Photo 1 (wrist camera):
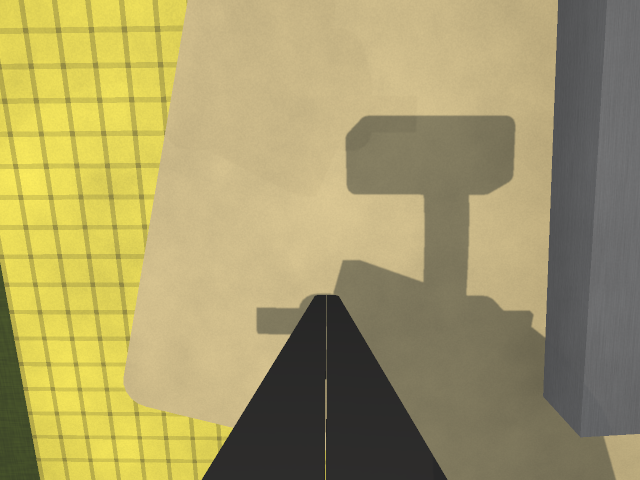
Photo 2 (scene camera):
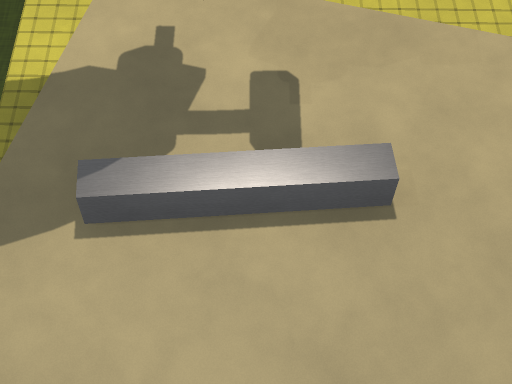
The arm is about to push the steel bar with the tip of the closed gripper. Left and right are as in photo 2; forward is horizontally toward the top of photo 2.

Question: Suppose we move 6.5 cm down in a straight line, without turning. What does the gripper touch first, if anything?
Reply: The table
